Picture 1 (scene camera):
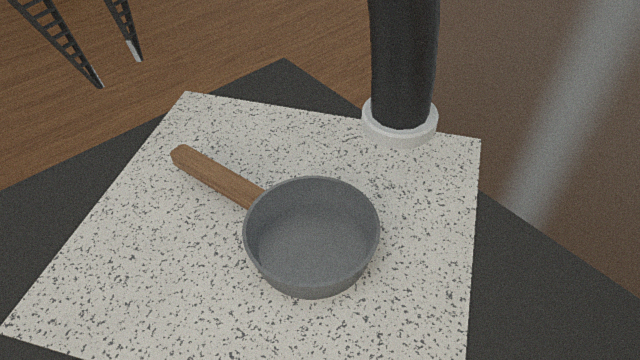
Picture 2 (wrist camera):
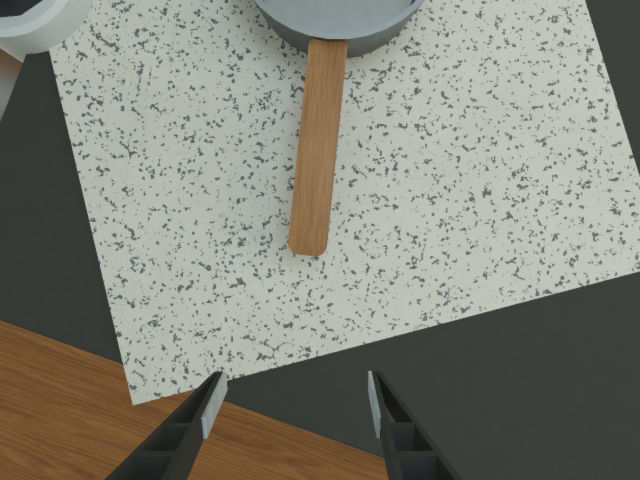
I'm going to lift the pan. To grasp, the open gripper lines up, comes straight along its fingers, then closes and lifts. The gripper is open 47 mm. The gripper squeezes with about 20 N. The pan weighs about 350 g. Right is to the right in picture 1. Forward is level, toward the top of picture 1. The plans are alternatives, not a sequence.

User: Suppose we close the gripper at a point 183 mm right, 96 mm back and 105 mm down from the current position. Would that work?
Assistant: No.

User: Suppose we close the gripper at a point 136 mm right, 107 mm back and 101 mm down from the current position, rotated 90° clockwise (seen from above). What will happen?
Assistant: A finger hits the pan on the way in.
